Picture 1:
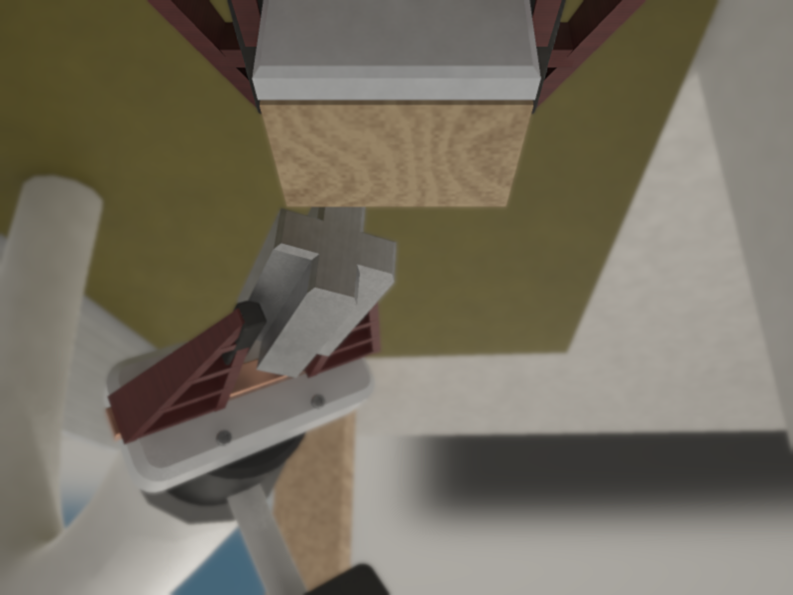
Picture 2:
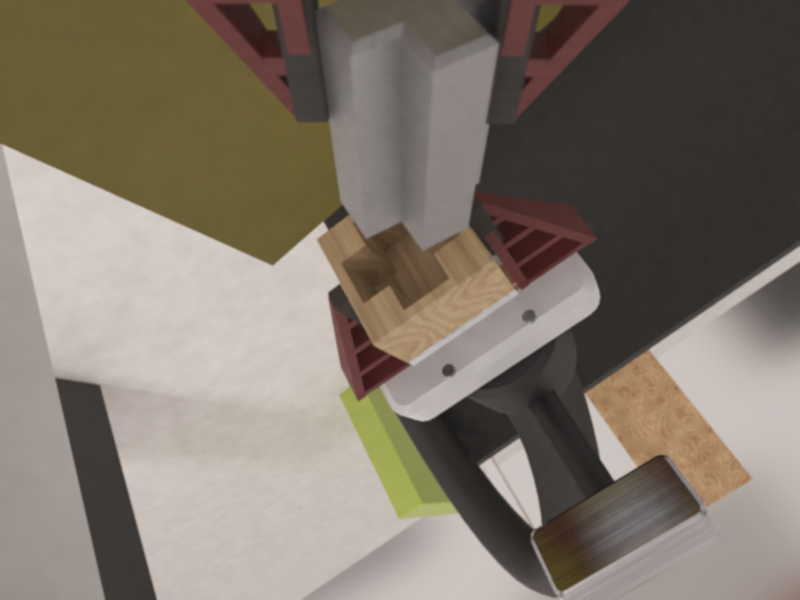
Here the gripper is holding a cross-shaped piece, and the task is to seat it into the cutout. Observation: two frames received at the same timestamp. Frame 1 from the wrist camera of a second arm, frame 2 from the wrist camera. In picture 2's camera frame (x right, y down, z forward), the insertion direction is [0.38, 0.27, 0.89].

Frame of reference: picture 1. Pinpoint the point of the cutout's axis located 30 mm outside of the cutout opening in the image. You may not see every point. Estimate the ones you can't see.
[396, 217]
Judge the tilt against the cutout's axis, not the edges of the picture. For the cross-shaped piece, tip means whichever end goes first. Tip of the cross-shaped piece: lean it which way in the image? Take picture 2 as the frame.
Right
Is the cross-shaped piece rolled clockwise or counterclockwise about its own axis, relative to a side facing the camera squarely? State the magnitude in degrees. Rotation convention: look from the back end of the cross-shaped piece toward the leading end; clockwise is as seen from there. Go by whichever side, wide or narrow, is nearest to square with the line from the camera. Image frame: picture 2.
Counterclockwise, 32 degrees
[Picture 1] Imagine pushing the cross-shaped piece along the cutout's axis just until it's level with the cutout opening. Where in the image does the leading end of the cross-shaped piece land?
[327, 156]
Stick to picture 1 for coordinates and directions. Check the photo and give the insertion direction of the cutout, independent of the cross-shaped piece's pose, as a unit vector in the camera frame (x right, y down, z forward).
[0.00, -0.45, -0.89]
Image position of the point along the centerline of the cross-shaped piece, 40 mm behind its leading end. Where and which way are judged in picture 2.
[413, 41]
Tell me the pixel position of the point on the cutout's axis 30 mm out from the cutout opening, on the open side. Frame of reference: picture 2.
[347, 202]
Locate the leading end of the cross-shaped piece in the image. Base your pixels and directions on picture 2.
[410, 195]
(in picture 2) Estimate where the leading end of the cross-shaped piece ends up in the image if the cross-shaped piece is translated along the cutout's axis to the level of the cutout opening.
[450, 242]
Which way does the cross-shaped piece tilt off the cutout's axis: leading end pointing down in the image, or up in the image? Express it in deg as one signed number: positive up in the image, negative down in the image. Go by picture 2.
-10
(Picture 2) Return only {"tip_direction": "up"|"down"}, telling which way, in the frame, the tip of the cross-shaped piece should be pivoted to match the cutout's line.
{"tip_direction": "up"}
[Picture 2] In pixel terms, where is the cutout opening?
[398, 249]
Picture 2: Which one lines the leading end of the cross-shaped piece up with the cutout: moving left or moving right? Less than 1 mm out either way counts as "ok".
Left
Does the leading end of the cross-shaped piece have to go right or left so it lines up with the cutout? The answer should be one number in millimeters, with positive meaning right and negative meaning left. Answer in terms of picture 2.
-14.5
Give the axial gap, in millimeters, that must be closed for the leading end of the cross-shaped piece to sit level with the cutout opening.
28.9 mm
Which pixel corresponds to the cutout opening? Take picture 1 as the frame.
[396, 124]
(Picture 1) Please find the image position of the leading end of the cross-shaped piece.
[340, 242]
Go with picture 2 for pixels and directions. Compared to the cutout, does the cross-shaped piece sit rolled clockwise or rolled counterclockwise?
Counterclockwise
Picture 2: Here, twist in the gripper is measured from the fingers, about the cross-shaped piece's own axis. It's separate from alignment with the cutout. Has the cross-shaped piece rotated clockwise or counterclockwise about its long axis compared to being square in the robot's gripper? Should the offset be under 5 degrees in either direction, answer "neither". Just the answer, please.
Counterclockwise
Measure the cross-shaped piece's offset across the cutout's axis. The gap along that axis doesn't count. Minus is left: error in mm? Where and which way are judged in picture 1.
-13.0 mm
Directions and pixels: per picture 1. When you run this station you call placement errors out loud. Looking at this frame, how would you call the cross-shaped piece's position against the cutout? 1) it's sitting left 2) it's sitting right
1
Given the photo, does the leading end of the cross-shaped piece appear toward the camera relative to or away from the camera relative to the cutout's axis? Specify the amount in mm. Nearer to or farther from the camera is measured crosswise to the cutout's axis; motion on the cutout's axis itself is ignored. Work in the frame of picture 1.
Toward, 6.5 mm
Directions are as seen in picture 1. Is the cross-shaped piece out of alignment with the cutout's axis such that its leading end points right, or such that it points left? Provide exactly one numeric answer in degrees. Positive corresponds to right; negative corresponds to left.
24
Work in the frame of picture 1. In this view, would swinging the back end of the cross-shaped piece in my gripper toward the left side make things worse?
Yes
